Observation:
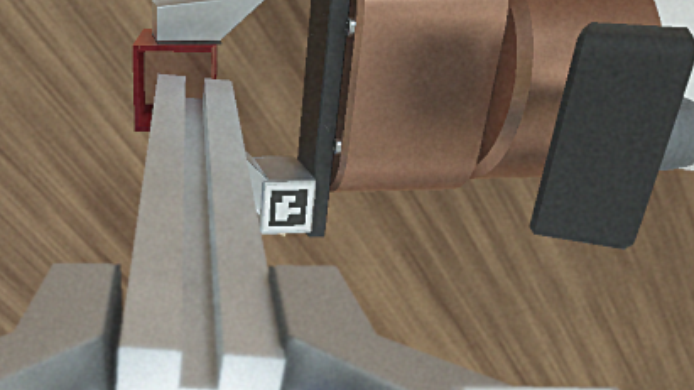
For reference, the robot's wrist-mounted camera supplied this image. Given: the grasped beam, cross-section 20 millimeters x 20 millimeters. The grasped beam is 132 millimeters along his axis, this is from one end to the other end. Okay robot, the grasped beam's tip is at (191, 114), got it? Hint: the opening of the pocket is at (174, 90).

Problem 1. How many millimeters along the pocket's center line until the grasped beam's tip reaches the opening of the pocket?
Can't tell exactly from nearly end-on: about 7 to 30 mm. A side view would settle it.
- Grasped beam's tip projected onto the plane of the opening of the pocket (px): (192, 105)
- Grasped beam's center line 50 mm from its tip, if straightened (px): (186, 163)
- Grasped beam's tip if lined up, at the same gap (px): (173, 98)
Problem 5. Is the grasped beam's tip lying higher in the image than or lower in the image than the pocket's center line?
Lower
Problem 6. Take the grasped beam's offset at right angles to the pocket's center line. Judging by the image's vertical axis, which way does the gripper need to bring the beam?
Up
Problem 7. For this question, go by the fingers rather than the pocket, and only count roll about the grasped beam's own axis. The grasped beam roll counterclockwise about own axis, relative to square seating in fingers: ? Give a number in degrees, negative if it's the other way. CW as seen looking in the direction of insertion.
-5
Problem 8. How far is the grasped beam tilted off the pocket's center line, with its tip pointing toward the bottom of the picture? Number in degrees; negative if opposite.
-4
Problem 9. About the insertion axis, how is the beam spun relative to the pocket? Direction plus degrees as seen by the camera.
CW 5°
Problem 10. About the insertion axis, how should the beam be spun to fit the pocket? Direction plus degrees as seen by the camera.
CCW 5°
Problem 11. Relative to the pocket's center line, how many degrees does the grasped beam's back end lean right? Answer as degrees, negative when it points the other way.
1
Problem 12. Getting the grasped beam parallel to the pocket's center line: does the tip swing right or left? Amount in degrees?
Right, 1°
